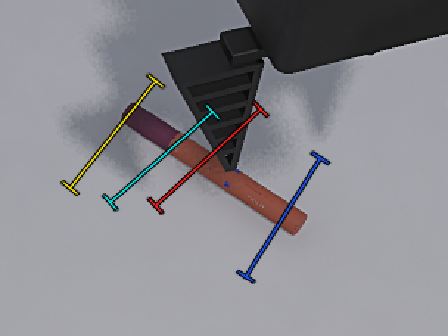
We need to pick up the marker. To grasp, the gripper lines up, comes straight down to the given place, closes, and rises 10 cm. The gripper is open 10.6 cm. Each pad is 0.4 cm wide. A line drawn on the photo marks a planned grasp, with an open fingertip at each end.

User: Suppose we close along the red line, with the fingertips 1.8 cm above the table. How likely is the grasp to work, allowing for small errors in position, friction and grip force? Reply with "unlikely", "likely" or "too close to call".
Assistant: unlikely
